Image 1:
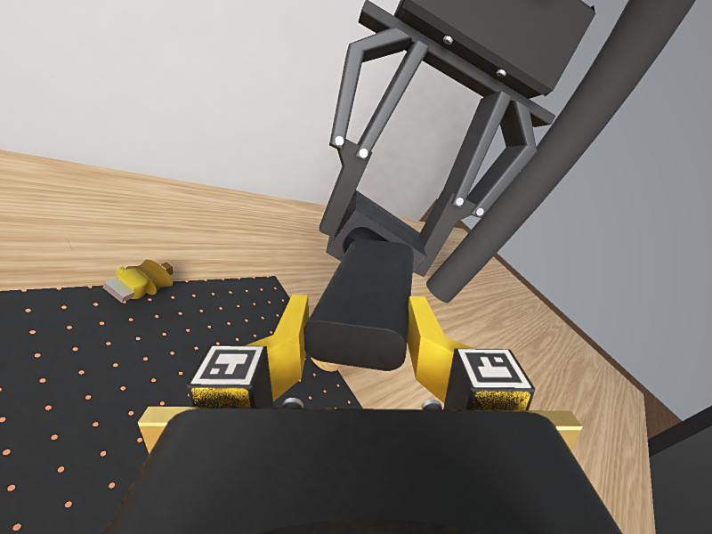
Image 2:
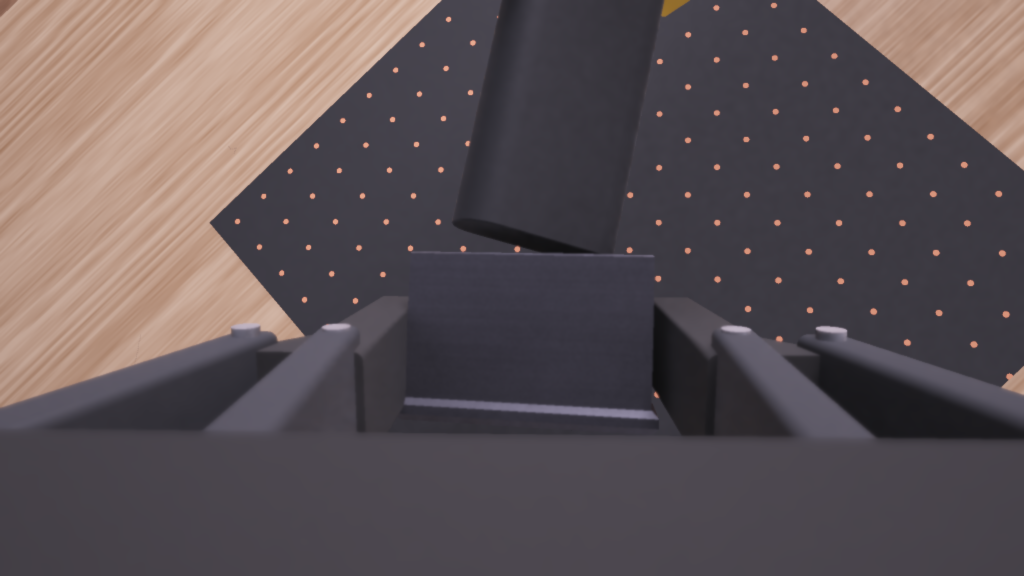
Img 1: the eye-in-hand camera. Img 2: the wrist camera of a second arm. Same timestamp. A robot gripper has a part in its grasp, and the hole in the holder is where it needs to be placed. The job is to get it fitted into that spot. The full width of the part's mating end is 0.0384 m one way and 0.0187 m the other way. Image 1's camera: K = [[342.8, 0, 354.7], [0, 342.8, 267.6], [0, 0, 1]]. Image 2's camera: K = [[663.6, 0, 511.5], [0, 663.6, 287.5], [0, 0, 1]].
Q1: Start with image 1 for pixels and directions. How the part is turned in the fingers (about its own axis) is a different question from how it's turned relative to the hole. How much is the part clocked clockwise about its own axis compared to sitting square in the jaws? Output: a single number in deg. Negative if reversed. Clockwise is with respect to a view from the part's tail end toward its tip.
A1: 0

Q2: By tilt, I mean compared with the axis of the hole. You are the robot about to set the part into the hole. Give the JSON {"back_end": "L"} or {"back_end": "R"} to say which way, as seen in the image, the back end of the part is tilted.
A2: {"back_end": "L"}

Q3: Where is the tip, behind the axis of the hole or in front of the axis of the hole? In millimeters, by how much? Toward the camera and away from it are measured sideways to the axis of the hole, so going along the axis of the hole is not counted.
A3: in front, 1 mm

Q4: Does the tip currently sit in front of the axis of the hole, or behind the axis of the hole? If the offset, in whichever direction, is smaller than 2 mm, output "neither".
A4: neither

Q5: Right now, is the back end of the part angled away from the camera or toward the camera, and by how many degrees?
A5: Toward the camera, 4 degrees

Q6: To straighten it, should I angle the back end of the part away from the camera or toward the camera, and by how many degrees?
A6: Away from the camera, 4 degrees

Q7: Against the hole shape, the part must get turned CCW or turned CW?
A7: CW

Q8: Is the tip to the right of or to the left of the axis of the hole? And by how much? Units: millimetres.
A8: right, 2 mm

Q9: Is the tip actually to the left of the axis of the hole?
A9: no

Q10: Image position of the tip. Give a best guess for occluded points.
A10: (380, 255)

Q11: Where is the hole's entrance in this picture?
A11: (376, 254)

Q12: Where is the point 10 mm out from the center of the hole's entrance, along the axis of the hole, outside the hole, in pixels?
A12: (376, 262)

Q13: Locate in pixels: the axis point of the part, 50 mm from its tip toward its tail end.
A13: (367, 298)

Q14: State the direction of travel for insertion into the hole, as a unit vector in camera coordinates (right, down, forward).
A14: [0.02, -0.47, 0.88]

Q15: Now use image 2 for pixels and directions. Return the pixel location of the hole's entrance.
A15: (538, 262)

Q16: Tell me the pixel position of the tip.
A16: (532, 243)

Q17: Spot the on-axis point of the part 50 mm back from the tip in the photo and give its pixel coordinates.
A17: (576, 40)

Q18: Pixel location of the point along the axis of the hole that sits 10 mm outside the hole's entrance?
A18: (540, 219)

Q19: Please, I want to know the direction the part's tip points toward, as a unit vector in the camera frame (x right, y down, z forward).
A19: [-0.21, 0.97, -0.10]

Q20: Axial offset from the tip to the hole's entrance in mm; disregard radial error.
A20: 4 mm

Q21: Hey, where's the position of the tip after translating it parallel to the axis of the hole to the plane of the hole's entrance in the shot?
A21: (532, 260)

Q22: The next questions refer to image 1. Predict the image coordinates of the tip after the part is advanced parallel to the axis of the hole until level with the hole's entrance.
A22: (380, 252)
